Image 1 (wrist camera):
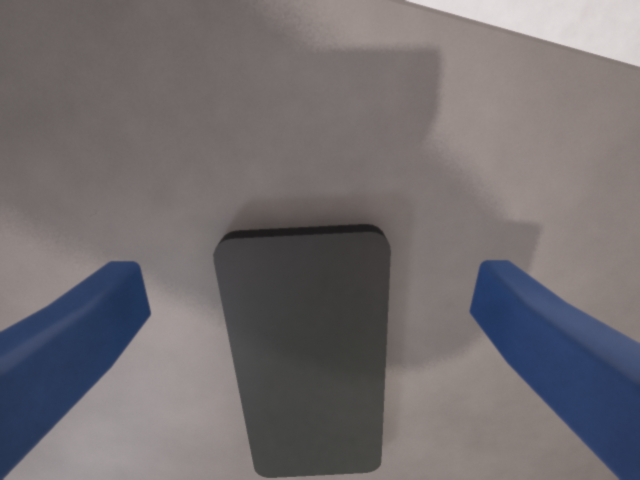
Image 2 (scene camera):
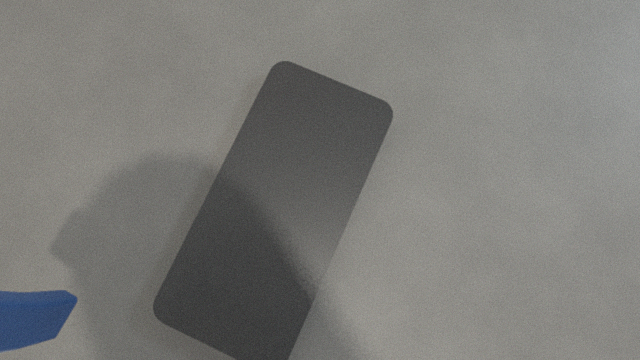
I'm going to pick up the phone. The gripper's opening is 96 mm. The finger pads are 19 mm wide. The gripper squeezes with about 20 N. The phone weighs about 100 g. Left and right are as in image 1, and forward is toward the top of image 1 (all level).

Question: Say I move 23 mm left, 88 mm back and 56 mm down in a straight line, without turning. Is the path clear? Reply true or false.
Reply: false
